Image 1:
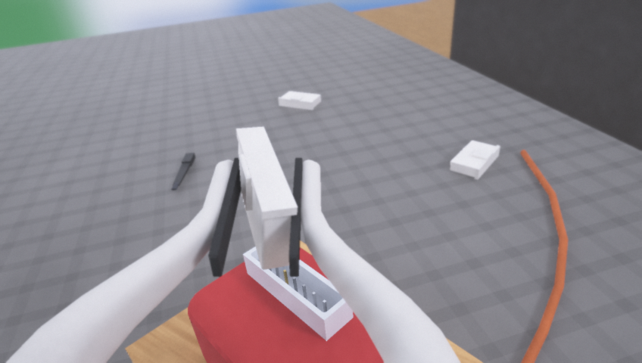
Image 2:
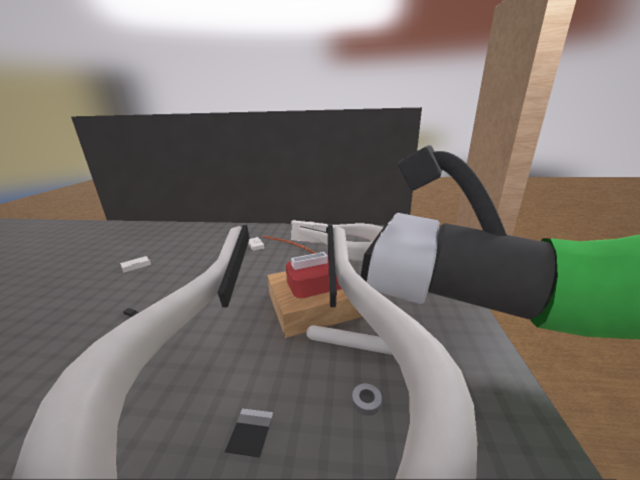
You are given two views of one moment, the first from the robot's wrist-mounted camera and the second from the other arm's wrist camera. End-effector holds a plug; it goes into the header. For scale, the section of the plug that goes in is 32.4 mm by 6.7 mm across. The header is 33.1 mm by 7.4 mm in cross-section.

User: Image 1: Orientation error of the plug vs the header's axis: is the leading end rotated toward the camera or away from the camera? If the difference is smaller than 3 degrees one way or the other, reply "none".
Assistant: Away
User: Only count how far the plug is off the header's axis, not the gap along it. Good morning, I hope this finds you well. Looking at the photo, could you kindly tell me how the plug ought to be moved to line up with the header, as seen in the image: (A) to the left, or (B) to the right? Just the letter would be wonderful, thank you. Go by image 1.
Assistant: B
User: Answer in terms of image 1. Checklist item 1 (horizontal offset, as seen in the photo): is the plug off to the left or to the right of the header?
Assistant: Left
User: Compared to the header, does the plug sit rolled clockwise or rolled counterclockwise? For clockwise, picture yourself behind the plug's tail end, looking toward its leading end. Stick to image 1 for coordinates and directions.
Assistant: Clockwise
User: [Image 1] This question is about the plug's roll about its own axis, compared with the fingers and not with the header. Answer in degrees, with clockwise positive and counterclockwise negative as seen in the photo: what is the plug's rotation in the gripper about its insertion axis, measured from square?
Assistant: -17°
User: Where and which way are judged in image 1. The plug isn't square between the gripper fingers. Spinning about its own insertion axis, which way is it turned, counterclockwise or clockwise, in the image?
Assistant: counterclockwise
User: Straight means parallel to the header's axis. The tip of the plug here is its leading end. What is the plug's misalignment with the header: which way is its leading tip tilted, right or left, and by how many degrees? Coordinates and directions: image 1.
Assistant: Left, 9 degrees
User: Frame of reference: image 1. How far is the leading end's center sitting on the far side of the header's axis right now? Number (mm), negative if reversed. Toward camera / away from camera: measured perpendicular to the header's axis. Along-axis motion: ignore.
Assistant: -0.7
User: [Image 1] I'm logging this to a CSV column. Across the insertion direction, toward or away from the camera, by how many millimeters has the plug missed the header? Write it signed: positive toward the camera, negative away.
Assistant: 0.7
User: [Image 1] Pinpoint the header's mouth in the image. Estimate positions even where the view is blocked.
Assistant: [293, 274]
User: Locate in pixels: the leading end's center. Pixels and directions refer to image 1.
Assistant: [262, 221]
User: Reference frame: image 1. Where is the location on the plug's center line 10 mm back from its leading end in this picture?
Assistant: [262, 190]
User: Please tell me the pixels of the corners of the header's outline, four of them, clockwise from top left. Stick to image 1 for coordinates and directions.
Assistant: [249, 254], [268, 242], [344, 297], [324, 313]
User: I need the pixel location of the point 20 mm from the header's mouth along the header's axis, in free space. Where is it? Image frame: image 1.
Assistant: [284, 218]
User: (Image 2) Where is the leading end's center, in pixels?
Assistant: [307, 241]
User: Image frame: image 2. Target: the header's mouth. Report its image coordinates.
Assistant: [309, 257]
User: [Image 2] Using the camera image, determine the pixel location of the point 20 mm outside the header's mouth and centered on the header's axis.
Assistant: [308, 239]
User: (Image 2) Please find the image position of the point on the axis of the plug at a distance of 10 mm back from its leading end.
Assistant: [308, 231]
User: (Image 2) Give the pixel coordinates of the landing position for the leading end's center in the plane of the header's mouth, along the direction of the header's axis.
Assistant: [308, 259]
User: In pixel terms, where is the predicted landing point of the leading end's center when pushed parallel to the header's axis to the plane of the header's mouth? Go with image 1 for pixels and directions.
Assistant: [273, 279]
